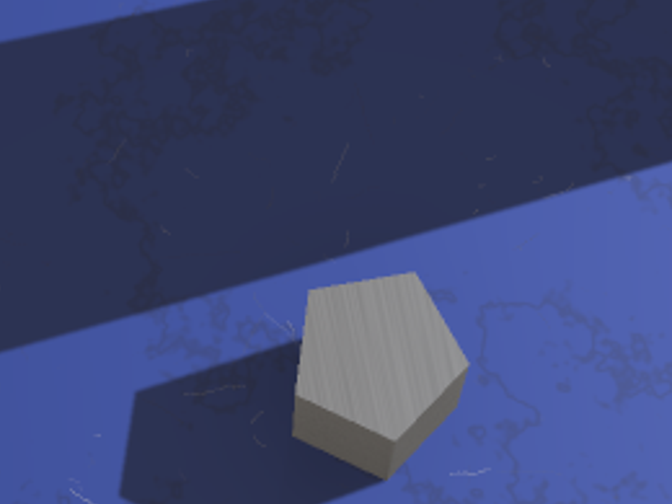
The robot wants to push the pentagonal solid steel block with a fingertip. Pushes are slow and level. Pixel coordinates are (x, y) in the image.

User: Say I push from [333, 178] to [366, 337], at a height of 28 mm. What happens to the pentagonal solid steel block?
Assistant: It slides along with almost no turn.

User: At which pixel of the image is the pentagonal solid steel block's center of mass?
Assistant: [373, 374]

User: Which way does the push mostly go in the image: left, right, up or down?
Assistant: down
